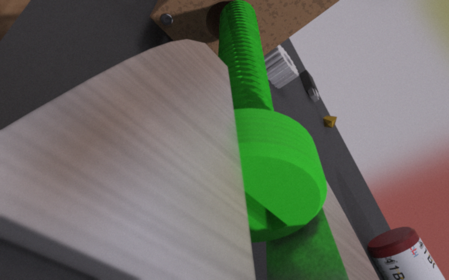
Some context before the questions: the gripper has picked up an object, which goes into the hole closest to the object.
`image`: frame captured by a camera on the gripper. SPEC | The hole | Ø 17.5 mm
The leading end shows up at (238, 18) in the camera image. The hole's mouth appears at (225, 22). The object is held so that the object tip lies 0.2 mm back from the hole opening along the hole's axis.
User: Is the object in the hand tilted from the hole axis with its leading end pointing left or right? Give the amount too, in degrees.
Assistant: 0°

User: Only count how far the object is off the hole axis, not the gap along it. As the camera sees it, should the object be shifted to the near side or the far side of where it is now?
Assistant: the far side

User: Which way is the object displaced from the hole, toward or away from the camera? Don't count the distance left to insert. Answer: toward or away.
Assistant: toward
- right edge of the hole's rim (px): (245, 21)
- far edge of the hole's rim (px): (226, 41)
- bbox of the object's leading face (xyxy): [221, 1, 254, 34]
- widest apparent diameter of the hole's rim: 40 px
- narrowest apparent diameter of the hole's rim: 39 px
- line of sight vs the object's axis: 20°
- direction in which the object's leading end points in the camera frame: [0.01, -0.65, 0.76]
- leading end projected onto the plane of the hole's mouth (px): (238, 18)
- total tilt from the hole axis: 0°
